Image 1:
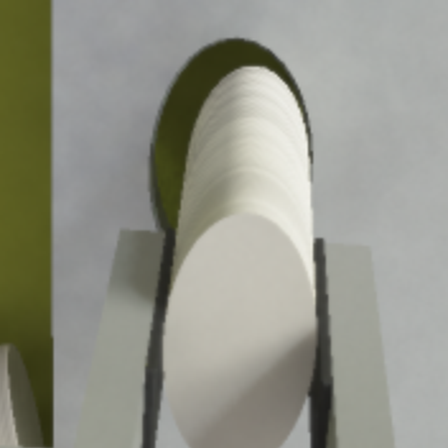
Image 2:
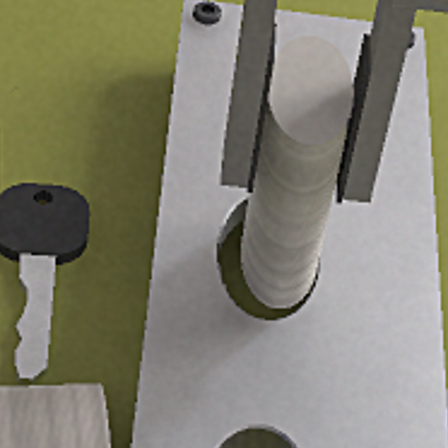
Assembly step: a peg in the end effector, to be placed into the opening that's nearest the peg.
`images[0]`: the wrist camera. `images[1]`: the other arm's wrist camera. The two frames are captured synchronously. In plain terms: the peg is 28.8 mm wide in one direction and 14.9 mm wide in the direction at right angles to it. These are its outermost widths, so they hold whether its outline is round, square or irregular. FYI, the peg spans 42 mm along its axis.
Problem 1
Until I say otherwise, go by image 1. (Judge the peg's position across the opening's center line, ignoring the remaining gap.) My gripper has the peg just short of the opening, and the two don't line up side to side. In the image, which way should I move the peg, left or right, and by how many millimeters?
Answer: Left, 2.0 mm
